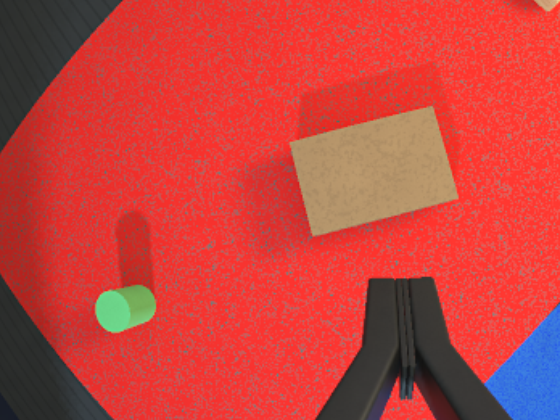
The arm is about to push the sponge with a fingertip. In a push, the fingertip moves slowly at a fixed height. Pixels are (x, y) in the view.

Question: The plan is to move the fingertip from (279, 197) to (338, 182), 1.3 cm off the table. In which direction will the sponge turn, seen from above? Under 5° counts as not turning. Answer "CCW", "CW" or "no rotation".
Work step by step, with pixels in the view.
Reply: In the view, it goes mostly right.
The center of mass is at (373, 172).
The push's line passes through the center of mass.
Pushing right, through the center of mass, slides it with almost no turn.
Answer: no rotation
